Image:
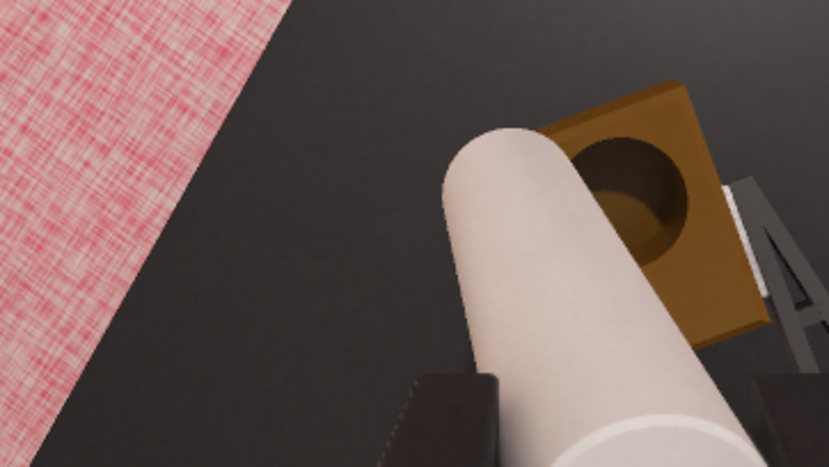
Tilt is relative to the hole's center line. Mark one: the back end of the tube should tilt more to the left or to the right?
left
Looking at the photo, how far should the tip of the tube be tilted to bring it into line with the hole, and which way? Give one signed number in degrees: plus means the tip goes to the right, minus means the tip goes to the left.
8.1°
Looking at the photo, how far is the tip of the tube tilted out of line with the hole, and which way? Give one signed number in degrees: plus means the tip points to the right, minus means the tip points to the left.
-8.1°
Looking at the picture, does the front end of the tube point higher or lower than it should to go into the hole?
higher
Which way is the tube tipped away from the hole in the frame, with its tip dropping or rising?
rising
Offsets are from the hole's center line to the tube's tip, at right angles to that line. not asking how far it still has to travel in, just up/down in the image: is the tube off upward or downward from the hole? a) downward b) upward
b
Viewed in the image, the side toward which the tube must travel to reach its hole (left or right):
Right
